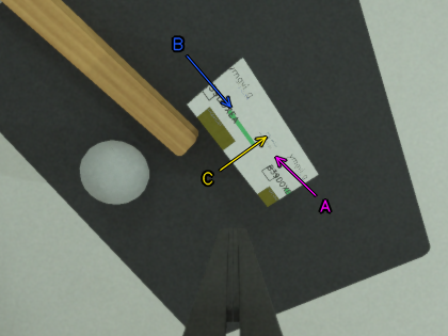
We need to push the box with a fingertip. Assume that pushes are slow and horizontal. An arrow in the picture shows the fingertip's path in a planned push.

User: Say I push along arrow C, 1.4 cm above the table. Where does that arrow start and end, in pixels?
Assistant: From (220, 170) to (265, 137)

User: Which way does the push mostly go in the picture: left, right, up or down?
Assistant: right

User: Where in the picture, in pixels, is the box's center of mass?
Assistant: (254, 133)

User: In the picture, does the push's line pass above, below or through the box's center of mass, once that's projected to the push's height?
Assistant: Below it

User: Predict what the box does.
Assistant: It slides, and turns counterclockwise by about 35° (seen from above).
